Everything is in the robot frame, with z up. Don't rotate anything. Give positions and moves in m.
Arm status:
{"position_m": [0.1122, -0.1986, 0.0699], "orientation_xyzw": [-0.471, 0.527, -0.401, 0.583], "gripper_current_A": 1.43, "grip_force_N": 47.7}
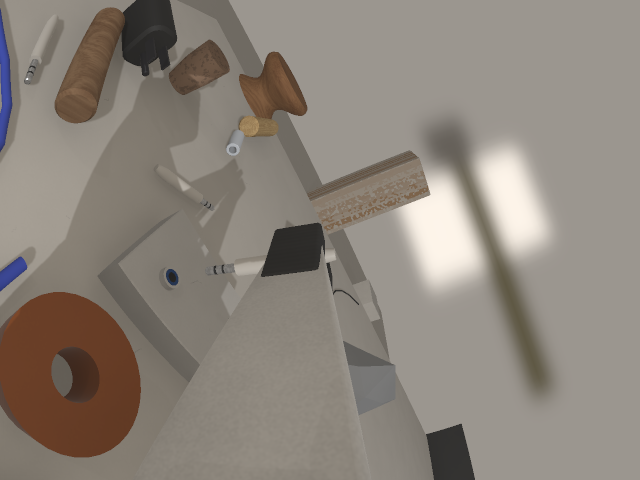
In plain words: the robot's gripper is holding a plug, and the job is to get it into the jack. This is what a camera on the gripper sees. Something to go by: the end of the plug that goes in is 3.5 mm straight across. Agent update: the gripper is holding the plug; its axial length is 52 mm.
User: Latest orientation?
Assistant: [-0.471, 0.527, -0.401, 0.583]

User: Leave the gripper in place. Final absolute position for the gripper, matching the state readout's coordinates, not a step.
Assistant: [0.1122, -0.1986, 0.0699]

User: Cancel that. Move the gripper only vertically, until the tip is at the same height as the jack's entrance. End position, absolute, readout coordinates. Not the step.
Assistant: [0.1122, -0.1986, 0.0590]
